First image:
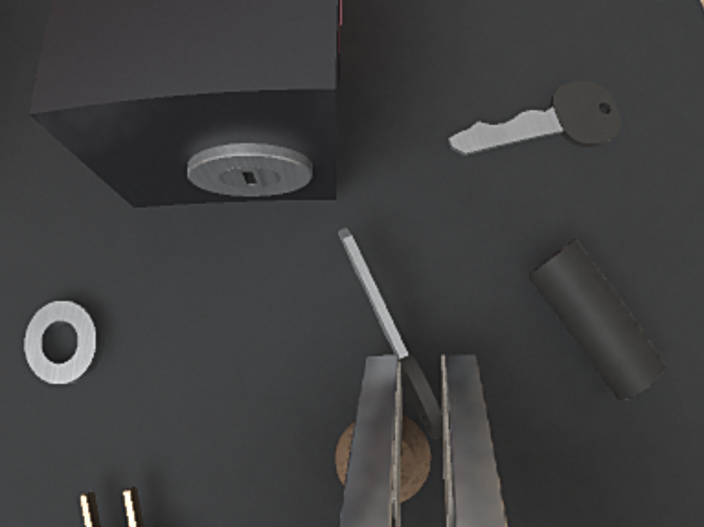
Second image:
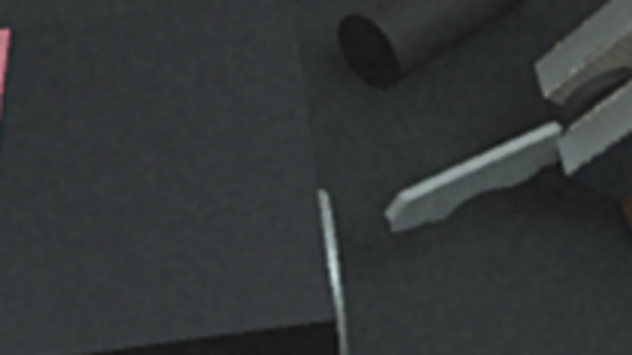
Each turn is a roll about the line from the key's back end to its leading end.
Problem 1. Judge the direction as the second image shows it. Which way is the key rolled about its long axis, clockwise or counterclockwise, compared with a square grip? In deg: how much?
counterclockwise, 7 degrees
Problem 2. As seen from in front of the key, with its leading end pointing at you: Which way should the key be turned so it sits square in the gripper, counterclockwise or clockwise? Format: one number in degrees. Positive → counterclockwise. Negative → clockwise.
-7
